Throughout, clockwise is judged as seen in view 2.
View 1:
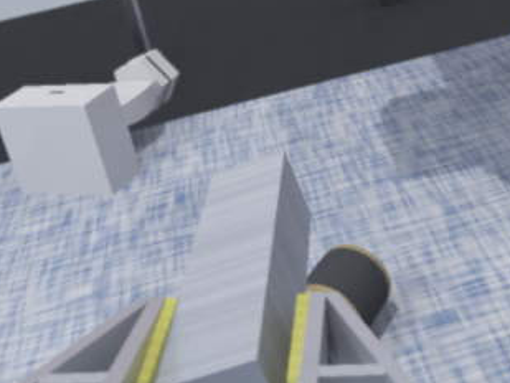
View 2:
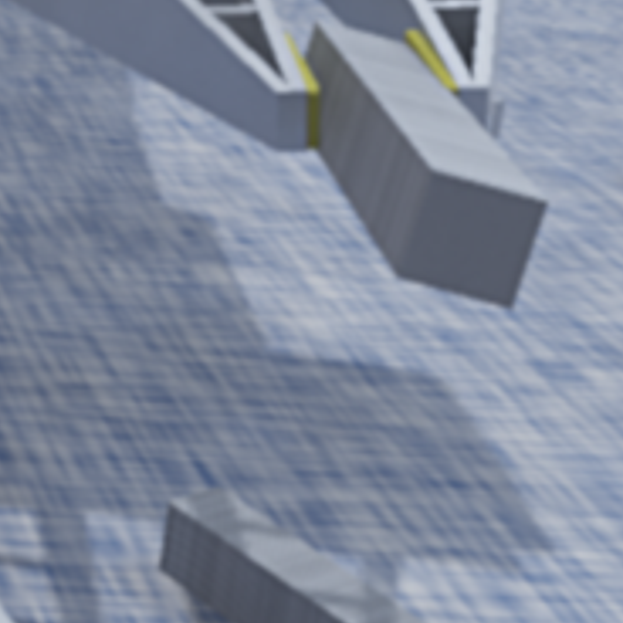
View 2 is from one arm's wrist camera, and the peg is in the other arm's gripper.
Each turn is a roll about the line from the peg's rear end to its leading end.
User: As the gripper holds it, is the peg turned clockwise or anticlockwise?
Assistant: Clockwise
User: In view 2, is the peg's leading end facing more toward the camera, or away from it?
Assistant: Toward
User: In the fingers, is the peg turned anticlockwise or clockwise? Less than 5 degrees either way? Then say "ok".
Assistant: Clockwise
